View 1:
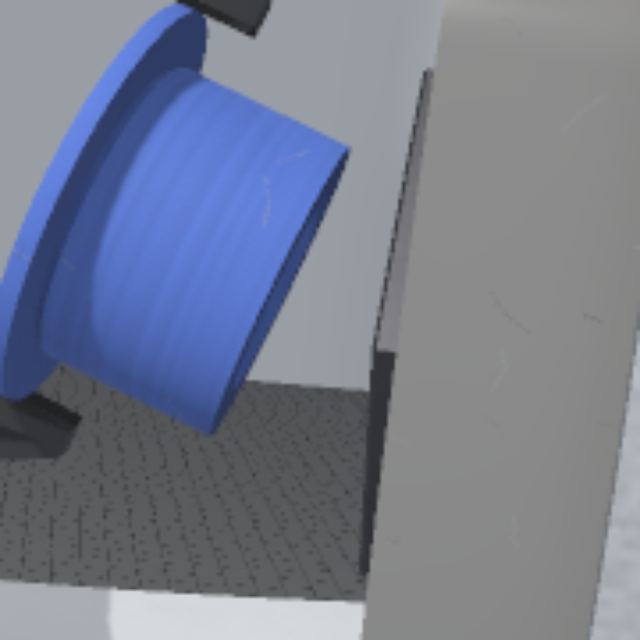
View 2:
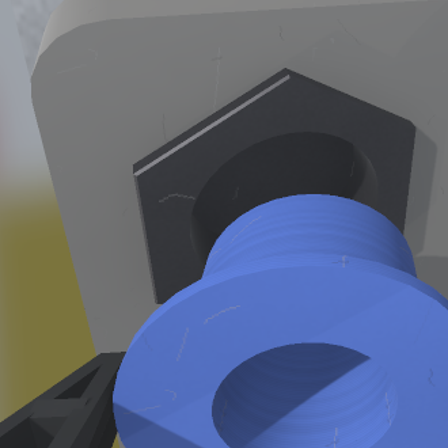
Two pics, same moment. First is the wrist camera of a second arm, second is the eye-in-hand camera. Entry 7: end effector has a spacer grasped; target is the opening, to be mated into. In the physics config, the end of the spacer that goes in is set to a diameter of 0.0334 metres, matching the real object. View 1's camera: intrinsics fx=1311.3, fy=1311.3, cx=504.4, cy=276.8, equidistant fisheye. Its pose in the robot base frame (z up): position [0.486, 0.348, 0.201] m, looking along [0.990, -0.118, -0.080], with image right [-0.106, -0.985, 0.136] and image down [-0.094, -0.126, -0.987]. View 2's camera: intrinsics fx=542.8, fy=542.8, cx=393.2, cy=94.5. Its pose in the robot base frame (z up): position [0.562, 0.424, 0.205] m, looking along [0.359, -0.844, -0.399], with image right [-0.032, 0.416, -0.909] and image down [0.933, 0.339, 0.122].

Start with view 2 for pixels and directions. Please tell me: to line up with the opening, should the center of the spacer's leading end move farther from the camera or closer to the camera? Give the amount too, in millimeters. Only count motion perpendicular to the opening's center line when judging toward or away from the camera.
3 mm closer
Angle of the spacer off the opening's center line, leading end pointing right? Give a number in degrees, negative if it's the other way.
16.5
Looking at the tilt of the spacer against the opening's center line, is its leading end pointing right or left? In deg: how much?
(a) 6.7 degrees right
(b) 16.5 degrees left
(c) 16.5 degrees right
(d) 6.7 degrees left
c
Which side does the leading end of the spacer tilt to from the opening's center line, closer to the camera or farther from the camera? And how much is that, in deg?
9.4 degrees farther
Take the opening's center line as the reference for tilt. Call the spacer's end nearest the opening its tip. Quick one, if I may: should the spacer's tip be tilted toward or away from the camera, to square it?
Toward
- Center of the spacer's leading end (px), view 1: (280, 291)
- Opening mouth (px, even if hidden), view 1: (402, 312)
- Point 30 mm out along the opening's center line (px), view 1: (117, 271)
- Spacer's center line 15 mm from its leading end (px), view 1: (152, 229)
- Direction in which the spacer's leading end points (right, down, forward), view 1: [0.90, 0.44, 0.09]
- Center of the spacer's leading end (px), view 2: (312, 281)
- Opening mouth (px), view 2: (290, 214)
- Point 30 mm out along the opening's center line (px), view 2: (348, 354)
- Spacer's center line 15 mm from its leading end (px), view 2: (308, 360)
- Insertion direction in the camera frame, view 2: [-0.41, -0.45, 0.79]
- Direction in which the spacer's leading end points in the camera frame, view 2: [-0.11, -0.40, 0.91]
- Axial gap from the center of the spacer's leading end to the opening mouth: 13 mm
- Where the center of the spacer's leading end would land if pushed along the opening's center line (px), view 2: (290, 228)
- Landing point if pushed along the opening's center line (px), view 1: (405, 309)
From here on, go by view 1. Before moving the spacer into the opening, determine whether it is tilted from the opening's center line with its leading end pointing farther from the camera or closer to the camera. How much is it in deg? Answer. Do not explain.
6.4 degrees farther
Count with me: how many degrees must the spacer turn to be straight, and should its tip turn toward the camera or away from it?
6.4 degrees, toward the camera.
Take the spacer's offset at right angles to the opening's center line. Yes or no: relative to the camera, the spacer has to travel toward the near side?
Yes
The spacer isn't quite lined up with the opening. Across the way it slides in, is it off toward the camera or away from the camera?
away
